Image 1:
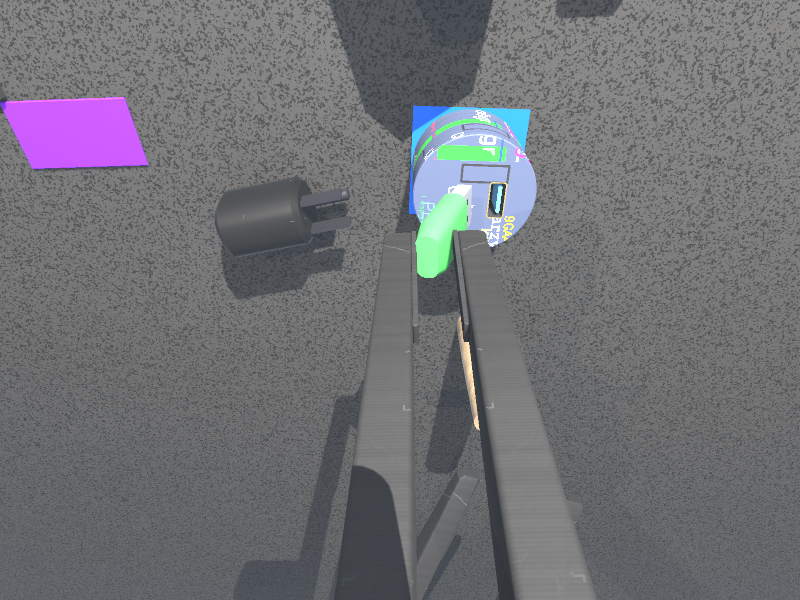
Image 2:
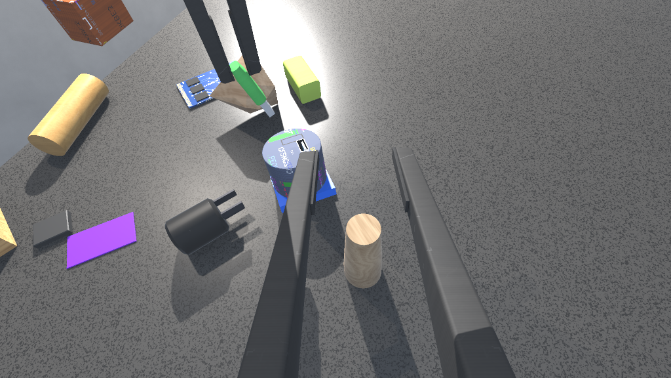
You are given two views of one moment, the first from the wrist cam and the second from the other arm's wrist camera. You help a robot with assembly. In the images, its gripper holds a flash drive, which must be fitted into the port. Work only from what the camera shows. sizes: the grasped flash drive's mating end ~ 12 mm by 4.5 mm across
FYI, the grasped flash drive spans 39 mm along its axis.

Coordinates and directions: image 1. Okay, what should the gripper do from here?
Tilt the flash drive's back end 17° right and 8° farther from the camera, pivoting on its tip. Twist it 5° clockwise, as seen from its back end. Move the flash drive 10.2 mm right and 14.8 mm farther from the camera. Then push it straight in.
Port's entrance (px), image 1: (496, 200)
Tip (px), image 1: (464, 203)
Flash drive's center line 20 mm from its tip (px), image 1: (446, 228)
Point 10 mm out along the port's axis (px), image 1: (500, 212)
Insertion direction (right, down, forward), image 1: [0.01, -0.54, 0.84]
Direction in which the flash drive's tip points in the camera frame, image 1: [0.33, -0.49, 0.81]
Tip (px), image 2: (270, 111)
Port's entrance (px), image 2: (302, 145)
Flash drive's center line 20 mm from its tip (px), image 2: (252, 89)
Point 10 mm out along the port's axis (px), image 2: (299, 134)
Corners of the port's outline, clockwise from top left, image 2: (296, 141), (303, 138), (308, 149), (301, 151)
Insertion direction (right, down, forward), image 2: [0.10, 0.64, 0.76]
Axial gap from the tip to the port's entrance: 28.4 mm
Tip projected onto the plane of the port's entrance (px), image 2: (279, 142)
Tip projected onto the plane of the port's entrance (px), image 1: (457, 171)
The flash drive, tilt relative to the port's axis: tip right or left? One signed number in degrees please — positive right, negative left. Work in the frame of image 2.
19
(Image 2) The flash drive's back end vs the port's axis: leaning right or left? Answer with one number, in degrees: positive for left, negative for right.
19
